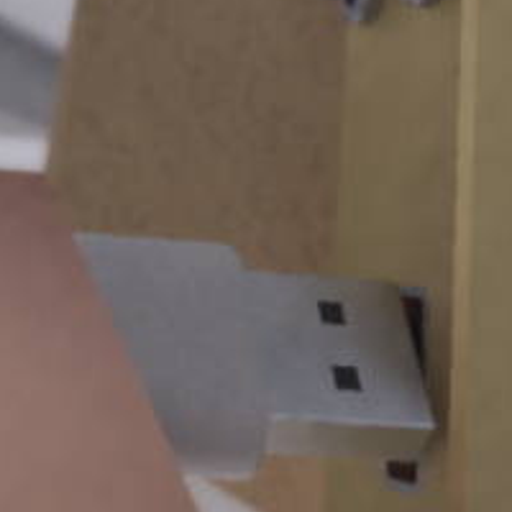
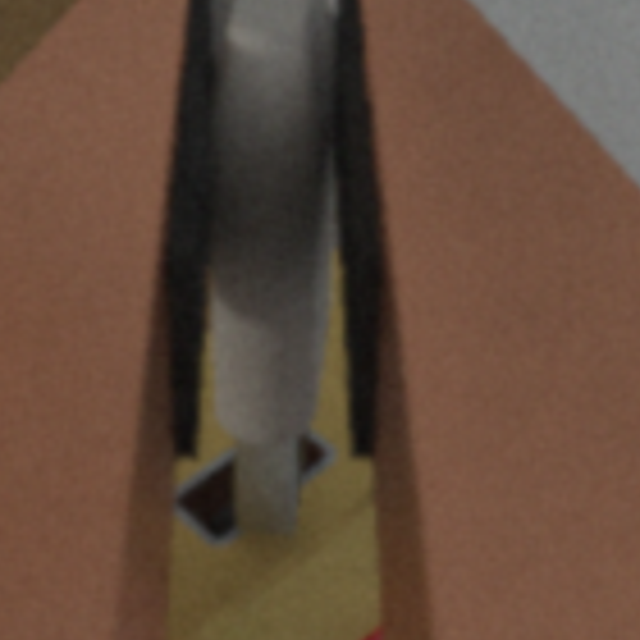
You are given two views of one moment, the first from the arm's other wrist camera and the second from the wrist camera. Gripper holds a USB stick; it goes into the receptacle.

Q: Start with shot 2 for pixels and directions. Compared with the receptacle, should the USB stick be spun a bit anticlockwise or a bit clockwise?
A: clockwise

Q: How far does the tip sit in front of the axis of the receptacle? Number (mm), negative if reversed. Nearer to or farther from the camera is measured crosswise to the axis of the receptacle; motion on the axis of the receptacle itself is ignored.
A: -0.3

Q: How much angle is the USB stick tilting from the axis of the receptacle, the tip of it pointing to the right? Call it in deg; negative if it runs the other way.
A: 4

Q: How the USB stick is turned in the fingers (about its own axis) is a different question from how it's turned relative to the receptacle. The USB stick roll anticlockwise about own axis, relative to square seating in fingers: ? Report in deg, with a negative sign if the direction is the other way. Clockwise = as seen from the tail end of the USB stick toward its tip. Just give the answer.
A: -7

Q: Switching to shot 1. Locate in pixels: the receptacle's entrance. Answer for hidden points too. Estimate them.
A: [405, 387]

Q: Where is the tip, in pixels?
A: [408, 369]

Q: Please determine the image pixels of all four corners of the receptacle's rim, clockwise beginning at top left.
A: [393, 295], [424, 297], [417, 486], [386, 477]

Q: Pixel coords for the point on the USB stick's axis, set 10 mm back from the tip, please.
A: [270, 360]

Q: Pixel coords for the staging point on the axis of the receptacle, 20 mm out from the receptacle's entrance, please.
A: [135, 357]

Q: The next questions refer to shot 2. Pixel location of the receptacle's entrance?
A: [253, 477]

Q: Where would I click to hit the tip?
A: [274, 473]

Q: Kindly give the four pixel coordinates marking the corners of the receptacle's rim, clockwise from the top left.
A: [172, 500], [285, 417], [331, 454], [217, 542]

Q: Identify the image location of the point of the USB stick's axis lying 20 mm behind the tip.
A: [274, 280]

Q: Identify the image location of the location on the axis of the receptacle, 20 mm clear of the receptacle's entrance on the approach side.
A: [272, 287]

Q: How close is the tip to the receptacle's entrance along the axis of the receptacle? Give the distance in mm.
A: 0.3 mm

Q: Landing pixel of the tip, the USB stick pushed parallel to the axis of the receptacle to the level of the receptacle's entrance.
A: [274, 476]

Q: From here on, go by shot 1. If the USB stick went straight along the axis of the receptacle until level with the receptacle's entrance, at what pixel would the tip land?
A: [412, 370]

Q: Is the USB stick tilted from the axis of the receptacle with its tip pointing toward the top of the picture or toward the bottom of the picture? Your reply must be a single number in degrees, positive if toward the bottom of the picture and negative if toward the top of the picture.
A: -2

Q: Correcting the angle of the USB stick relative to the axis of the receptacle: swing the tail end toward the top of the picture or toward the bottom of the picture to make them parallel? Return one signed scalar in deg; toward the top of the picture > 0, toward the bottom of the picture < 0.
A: 2
